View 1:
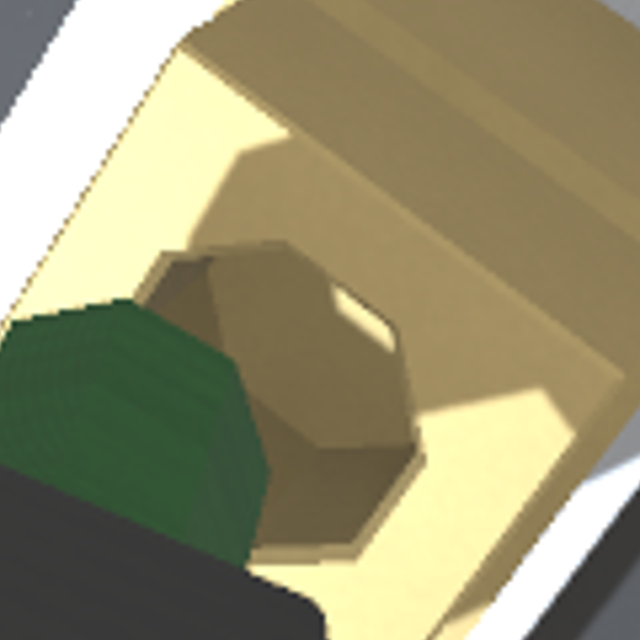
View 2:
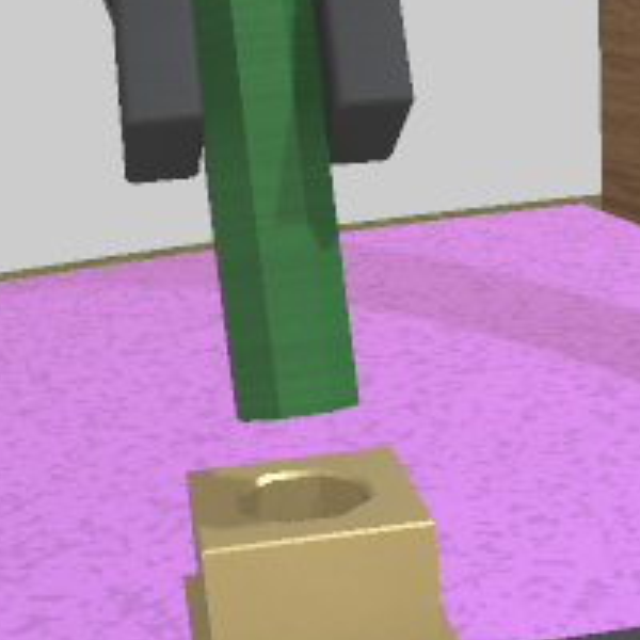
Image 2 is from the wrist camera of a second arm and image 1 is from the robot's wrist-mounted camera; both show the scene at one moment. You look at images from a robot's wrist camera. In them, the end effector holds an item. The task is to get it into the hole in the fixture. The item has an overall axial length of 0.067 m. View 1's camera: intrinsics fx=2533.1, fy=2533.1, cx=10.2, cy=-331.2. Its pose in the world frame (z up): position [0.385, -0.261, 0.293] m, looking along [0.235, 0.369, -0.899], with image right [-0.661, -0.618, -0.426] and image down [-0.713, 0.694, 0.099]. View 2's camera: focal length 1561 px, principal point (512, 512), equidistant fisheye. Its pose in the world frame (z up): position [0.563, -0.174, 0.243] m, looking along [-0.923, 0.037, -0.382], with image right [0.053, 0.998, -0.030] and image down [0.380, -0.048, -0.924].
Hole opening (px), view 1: (257, 405)
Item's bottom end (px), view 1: (112, 442)
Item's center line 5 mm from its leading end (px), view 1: (93, 494)
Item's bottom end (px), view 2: (297, 411)
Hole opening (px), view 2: (303, 494)
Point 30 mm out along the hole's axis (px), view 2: (284, 262)
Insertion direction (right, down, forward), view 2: [0.03, 0.92, 0.38]
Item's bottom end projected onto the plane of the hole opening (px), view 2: (305, 505)
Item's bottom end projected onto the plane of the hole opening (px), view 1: (202, 356)

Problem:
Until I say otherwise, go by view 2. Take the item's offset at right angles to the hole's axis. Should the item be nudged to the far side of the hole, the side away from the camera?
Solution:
Yes

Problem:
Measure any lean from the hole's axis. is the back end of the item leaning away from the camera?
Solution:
yes

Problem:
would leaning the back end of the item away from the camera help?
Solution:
no

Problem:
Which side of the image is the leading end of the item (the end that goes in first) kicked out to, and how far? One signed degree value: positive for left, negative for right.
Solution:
-3°

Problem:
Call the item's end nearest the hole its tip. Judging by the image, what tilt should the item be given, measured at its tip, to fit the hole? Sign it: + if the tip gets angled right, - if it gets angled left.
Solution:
-3°
